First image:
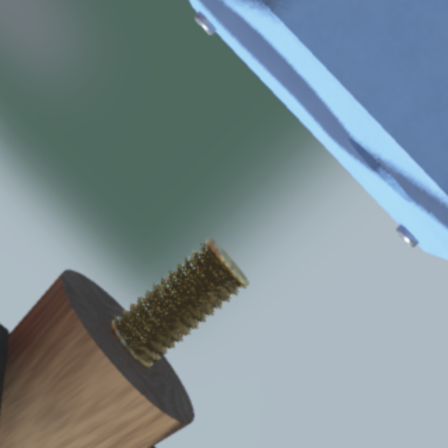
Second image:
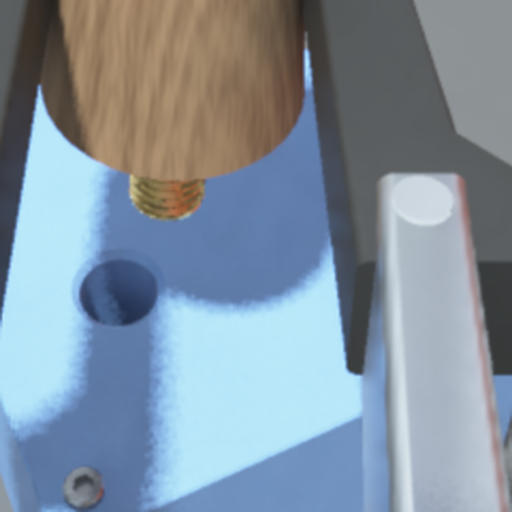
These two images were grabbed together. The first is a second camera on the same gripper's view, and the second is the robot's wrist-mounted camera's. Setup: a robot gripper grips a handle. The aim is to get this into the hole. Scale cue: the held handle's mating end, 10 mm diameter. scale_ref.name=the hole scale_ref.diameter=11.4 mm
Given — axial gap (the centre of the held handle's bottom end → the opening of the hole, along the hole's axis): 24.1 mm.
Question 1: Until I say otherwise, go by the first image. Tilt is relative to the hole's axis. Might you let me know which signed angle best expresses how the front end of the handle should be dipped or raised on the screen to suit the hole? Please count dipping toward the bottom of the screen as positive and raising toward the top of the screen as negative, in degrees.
-3°

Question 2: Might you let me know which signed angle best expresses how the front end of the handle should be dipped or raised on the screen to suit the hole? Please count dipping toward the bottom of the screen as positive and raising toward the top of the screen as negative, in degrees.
-3°

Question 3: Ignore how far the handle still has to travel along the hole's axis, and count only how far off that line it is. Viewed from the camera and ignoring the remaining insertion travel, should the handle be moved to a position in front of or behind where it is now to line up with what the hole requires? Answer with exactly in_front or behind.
behind

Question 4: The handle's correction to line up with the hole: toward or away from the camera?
Away

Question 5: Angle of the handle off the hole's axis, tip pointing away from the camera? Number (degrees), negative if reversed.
1

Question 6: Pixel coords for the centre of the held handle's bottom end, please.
(229, 260)

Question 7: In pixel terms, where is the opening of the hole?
(379, 170)

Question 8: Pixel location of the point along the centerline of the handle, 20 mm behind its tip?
(131, 343)

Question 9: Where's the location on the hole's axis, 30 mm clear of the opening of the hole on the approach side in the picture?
(227, 306)

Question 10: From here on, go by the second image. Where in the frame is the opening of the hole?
(118, 287)

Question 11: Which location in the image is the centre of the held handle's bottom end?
(166, 192)

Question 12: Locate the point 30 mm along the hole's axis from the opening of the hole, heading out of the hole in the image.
(109, 142)

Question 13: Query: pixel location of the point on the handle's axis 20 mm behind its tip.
(173, 81)

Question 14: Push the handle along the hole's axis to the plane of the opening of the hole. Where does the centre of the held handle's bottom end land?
(169, 307)

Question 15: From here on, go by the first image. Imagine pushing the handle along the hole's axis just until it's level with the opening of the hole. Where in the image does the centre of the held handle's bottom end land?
(358, 141)
